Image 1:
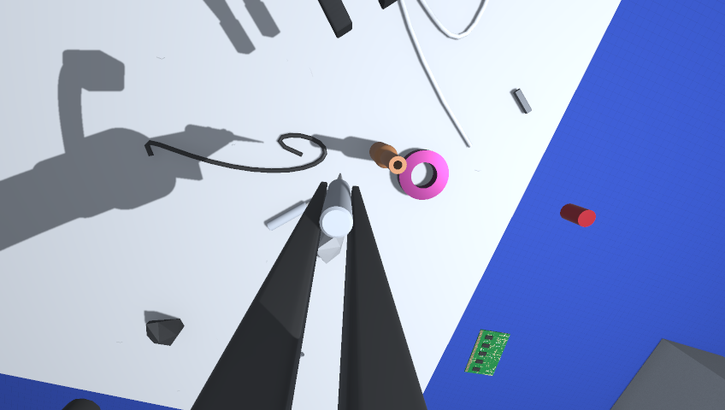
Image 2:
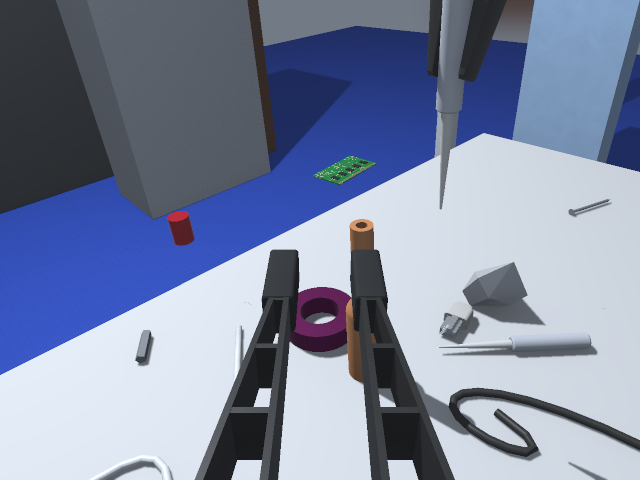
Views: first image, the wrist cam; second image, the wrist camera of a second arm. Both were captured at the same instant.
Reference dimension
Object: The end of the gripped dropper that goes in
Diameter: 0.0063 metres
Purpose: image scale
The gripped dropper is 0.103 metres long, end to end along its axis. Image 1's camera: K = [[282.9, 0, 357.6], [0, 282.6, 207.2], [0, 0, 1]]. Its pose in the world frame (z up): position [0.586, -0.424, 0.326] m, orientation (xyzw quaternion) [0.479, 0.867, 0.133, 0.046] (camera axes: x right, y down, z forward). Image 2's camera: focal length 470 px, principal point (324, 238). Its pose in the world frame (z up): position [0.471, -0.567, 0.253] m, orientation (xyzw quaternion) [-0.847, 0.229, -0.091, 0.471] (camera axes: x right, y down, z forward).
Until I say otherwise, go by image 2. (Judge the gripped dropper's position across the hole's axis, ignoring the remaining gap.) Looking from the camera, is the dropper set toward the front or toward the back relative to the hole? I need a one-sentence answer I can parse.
It is set toward the front.
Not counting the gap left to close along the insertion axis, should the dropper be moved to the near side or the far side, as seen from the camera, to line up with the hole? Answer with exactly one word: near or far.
far
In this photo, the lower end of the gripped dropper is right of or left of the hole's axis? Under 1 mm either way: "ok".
right
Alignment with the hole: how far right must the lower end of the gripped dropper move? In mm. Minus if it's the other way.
-41
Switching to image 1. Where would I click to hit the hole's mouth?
(397, 165)
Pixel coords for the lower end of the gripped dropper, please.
(340, 174)
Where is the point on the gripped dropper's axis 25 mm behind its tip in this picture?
(339, 180)
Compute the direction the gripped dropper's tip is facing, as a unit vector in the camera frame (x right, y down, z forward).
[-0.05, -0.27, 0.96]
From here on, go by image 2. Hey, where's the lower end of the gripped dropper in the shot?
(440, 208)
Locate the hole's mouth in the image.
(361, 225)
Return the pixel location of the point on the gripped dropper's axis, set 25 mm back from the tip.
(444, 162)
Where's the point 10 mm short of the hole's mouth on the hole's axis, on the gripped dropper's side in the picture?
(361, 209)
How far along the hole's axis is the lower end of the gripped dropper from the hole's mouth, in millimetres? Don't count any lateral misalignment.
18 mm
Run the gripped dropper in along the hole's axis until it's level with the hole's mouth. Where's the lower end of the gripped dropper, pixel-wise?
(438, 238)
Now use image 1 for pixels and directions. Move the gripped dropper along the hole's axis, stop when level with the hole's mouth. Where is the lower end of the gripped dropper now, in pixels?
(340, 170)
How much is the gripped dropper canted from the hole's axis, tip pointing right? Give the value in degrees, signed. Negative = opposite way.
0
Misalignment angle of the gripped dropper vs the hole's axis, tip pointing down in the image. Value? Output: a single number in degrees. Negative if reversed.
0
